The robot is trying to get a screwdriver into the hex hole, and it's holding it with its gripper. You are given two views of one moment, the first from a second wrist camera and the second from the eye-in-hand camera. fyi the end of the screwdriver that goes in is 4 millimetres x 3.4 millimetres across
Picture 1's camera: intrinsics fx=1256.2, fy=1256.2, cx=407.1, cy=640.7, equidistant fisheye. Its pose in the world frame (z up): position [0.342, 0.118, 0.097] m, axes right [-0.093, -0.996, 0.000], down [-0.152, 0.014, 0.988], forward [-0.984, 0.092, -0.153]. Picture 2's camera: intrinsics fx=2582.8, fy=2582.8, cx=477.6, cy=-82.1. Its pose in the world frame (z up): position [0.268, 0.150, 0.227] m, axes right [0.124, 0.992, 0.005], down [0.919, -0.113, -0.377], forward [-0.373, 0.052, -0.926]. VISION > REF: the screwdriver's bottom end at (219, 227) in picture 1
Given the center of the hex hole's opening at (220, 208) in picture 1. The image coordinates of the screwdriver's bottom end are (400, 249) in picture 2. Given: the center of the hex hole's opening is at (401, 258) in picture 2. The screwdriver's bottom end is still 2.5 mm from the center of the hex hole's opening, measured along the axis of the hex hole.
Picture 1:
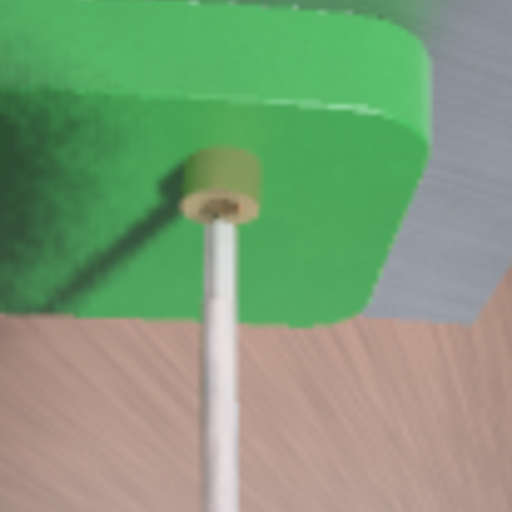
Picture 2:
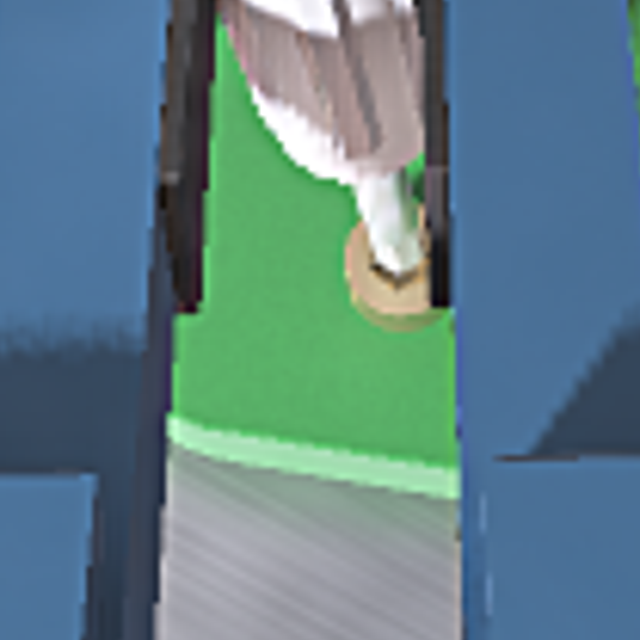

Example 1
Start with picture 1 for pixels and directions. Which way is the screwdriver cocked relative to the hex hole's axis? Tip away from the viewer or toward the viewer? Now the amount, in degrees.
1 deg away
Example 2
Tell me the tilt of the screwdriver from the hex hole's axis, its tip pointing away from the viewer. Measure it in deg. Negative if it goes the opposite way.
+1
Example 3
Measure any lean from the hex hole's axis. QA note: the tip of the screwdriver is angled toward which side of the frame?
Left
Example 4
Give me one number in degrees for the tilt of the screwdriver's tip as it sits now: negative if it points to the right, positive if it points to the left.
+3°
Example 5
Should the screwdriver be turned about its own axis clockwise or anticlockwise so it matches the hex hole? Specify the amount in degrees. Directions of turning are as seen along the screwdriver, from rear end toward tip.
Can't tell exactly from this view: somewhere between 24 deg clockwise and 6 deg anticlockwise. A closer look or another angle would help.
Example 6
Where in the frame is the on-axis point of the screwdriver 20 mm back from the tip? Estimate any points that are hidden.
(219, 387)
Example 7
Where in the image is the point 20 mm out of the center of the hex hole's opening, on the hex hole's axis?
(211, 367)
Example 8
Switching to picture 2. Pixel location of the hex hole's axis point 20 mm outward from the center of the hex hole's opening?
(395, 187)
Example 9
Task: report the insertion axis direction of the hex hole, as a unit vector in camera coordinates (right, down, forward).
[-0.01, 0.38, 0.93]
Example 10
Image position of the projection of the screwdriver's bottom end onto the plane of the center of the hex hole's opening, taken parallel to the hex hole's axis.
(401, 258)
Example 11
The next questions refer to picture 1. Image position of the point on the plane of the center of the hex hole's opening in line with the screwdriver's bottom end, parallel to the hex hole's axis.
(220, 208)
